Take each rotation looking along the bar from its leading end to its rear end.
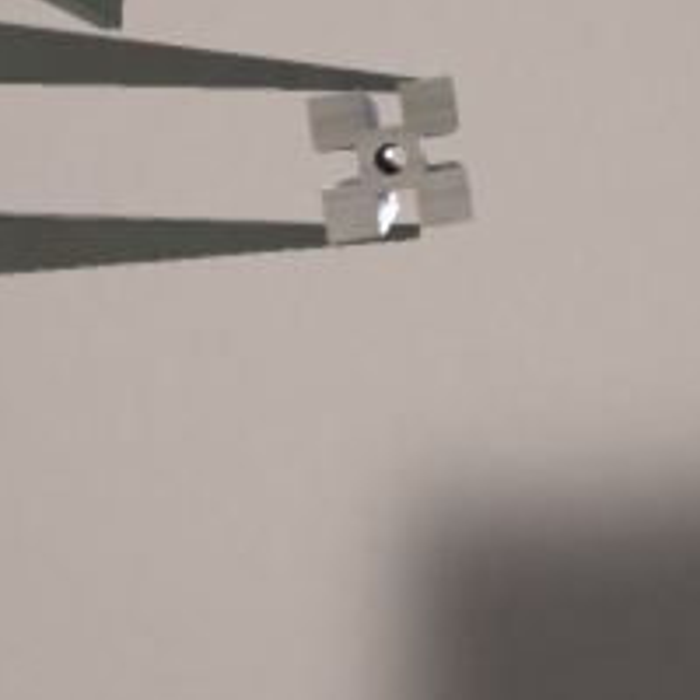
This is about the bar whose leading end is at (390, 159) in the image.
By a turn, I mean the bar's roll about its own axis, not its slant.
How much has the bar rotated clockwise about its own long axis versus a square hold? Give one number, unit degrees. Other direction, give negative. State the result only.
-11
